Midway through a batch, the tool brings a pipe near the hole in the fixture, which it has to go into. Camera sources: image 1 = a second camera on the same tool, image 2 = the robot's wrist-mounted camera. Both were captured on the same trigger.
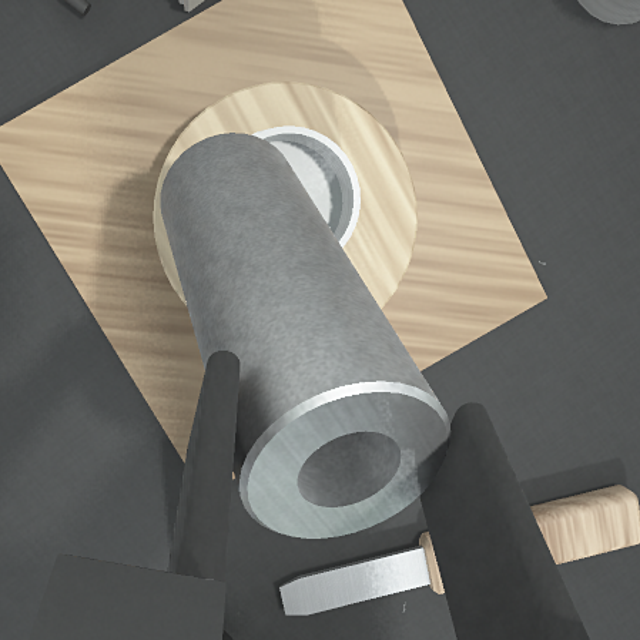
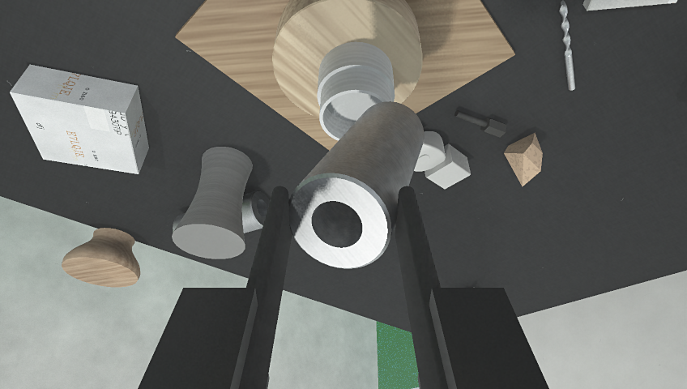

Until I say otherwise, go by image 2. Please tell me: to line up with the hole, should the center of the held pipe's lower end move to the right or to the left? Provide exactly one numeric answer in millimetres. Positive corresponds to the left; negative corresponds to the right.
17.0
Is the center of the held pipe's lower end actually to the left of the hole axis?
No
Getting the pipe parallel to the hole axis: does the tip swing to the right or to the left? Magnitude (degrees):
Left, 13.2°
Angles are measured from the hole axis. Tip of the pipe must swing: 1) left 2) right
1
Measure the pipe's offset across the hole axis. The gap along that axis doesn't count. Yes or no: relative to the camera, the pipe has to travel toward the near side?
No
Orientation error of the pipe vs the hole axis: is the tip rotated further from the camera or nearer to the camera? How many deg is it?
Further, 28.4°
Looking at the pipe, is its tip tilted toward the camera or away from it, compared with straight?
away
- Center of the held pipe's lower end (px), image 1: [229, 199]
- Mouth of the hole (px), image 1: [289, 200]
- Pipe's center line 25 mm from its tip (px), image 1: [251, 250]
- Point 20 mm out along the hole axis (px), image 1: [299, 196]
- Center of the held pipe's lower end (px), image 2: [389, 135]
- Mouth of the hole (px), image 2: [356, 118]
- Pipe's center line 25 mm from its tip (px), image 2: [379, 152]
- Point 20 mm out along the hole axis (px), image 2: [356, 146]
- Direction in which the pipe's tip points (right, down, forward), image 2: [0.28, -0.43, 0.86]
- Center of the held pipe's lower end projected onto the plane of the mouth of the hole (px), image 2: [387, 113]
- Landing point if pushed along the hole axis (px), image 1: [226, 202]
